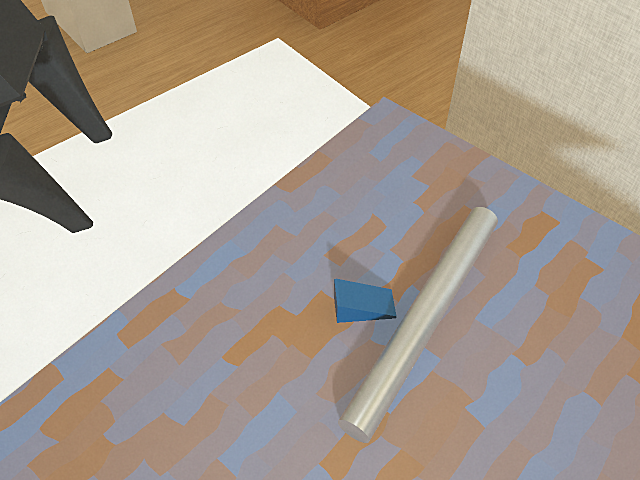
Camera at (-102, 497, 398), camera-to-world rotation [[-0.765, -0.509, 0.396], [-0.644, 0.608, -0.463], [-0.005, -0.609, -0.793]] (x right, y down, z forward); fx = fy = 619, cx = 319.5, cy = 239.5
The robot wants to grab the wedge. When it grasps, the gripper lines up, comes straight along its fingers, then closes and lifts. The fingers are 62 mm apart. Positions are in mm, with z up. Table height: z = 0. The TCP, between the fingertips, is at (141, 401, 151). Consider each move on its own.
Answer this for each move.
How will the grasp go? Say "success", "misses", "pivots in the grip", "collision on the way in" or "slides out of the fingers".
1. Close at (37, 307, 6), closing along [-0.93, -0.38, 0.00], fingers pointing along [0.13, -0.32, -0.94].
slides out of the fingers
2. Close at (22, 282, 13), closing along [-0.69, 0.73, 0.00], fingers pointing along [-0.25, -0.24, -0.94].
collision on the way in
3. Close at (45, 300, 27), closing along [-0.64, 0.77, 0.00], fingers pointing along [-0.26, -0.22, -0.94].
misses
